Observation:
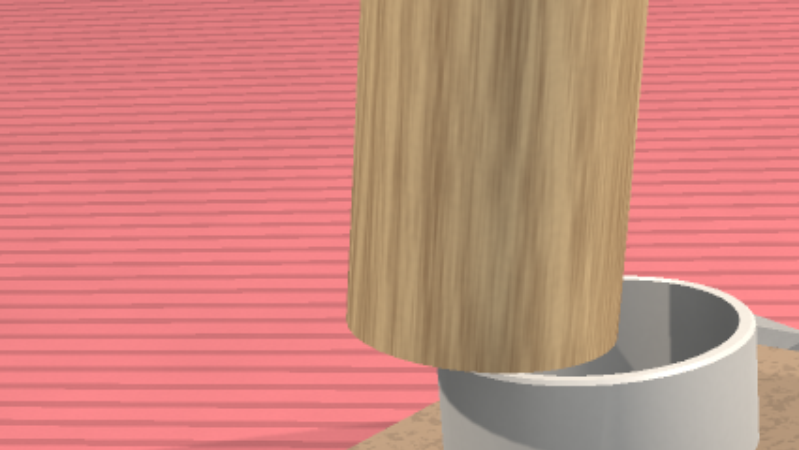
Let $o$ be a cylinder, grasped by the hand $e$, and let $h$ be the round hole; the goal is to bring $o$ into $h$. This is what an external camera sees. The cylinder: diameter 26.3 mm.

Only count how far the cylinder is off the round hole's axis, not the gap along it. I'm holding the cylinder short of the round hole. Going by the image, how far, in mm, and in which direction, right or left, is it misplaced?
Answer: 10.9 mm, left

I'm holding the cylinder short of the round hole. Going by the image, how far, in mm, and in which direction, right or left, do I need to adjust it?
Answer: 10.9 mm, right

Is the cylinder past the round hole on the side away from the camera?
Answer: No

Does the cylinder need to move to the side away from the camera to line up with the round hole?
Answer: Yes

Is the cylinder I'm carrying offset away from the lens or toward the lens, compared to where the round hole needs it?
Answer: It's offset toward the lens.

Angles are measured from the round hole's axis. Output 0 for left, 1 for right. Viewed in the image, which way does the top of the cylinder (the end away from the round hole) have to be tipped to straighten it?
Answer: 0
